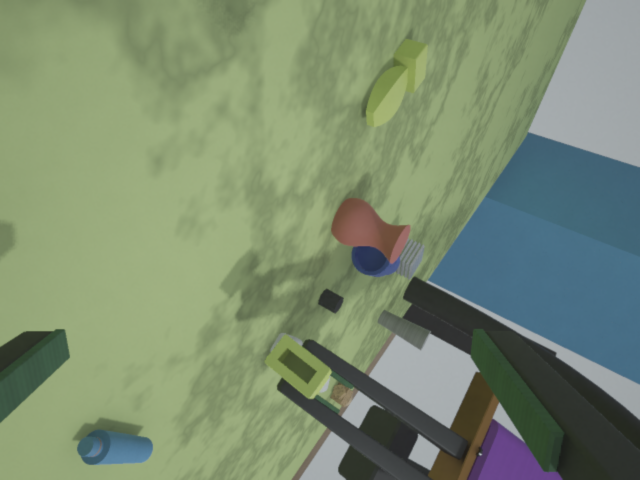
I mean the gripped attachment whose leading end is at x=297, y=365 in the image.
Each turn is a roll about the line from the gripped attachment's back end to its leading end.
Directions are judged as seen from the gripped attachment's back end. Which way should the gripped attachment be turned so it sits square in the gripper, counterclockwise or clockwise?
clockwise
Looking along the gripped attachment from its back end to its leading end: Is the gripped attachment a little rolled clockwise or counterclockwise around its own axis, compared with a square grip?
counterclockwise
